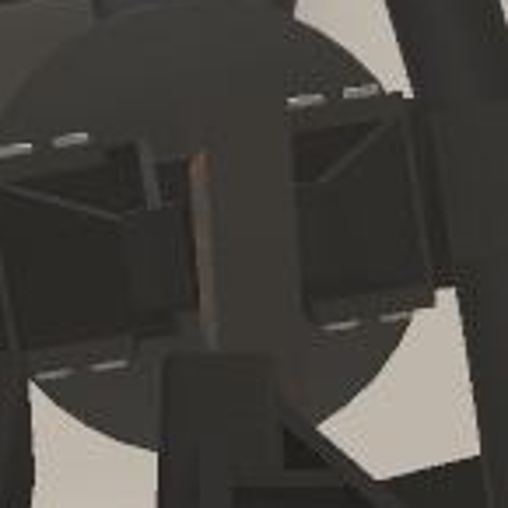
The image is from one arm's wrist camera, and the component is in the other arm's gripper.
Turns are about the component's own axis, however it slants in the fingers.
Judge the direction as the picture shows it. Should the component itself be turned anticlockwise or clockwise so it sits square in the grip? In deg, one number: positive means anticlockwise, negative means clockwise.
6

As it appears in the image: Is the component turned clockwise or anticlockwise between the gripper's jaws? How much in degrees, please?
6° clockwise

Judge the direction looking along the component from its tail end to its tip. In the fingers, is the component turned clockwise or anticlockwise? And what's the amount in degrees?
6° anticlockwise
